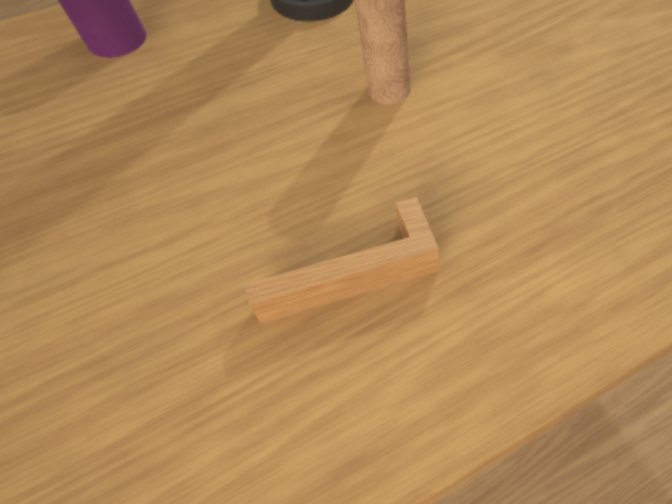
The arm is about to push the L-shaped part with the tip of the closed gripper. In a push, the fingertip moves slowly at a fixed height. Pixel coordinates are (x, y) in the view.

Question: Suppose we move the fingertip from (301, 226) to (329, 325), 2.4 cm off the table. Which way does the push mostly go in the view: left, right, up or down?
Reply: down

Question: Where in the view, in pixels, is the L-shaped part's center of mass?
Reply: (361, 266)

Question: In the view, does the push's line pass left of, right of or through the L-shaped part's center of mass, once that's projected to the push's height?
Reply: Left of it

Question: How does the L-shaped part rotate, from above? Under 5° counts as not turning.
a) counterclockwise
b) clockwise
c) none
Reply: a
